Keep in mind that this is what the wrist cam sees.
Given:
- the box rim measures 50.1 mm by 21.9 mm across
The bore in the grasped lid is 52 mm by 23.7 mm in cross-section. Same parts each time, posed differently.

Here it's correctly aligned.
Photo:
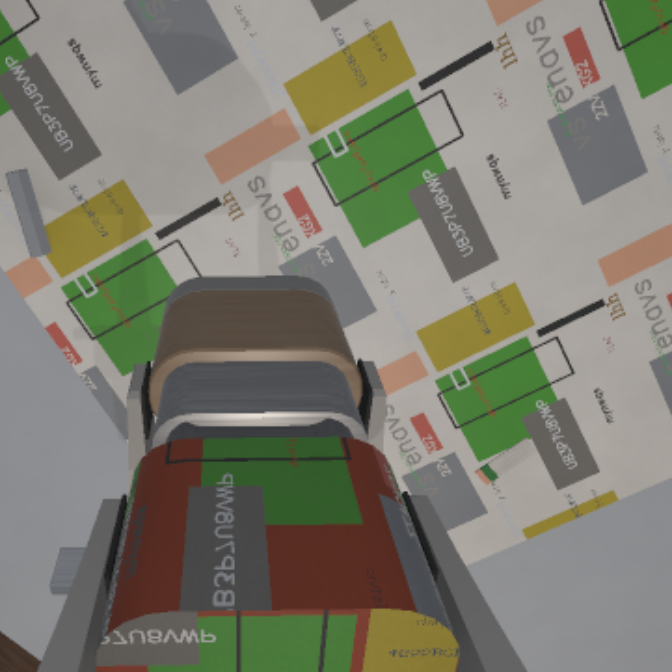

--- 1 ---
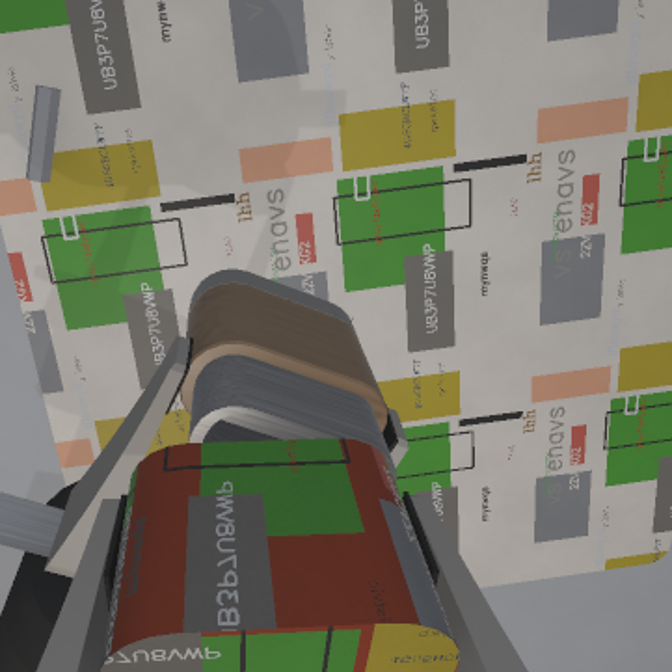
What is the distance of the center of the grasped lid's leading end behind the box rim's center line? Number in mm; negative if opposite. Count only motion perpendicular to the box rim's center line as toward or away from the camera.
-3.3
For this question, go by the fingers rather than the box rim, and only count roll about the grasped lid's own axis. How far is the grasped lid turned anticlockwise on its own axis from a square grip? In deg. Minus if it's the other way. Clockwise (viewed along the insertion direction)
0
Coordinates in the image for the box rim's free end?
x=294, y=464
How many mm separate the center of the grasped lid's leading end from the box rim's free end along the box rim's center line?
7.7 mm

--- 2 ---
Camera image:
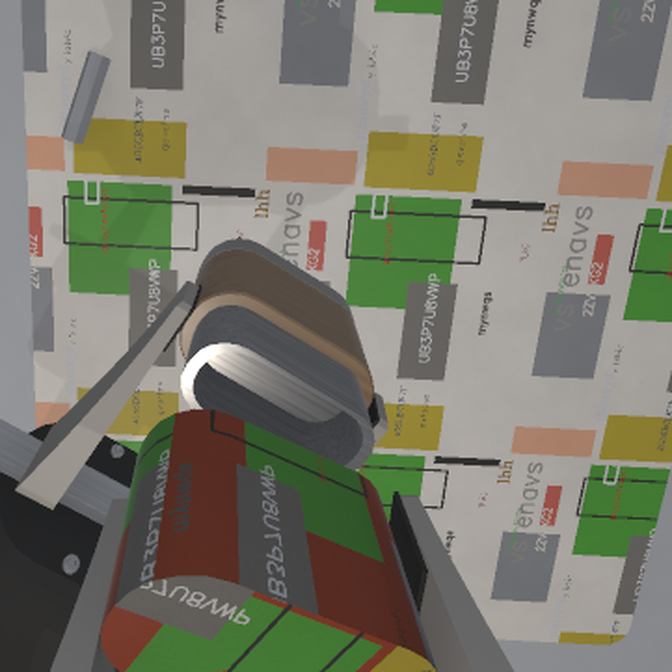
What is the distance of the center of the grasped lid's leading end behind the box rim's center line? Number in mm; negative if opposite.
6.4
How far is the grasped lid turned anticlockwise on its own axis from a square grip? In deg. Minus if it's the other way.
-30
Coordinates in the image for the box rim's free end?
x=278, y=414
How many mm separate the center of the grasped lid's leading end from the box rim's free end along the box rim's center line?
15.2 mm

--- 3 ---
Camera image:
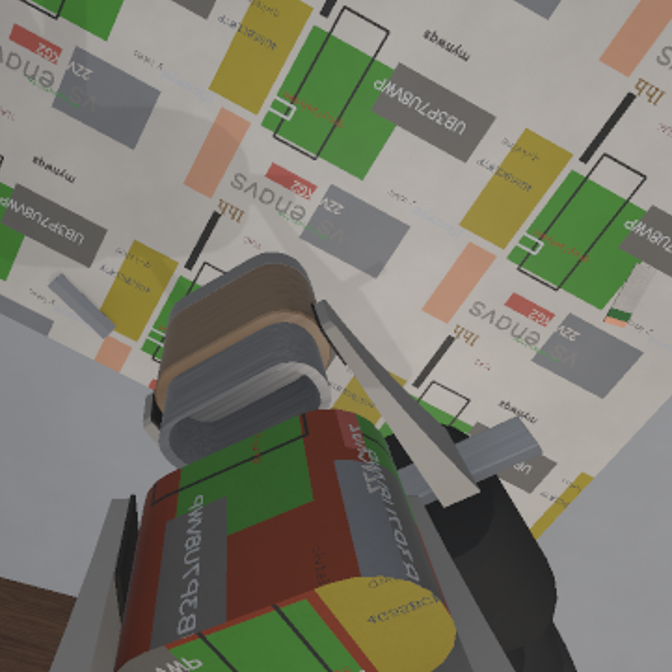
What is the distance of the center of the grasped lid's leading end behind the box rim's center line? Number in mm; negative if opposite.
-6.4
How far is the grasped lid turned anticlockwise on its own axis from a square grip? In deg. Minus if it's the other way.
30
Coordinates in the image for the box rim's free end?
x=243, y=421
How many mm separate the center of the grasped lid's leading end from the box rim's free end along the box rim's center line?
26.5 mm

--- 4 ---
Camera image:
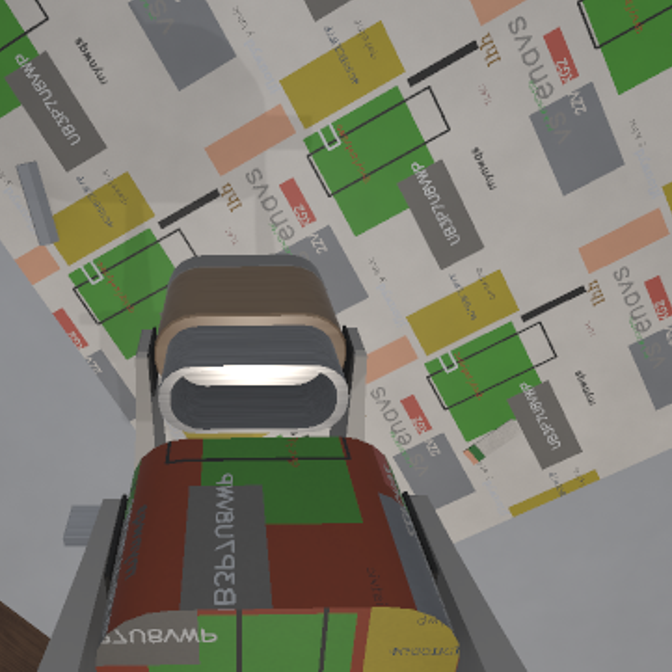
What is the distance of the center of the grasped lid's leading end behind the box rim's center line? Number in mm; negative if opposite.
0.3
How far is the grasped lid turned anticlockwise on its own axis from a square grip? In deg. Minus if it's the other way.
0
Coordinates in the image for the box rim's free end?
x=253, y=400
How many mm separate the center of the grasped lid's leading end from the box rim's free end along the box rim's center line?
26.5 mm
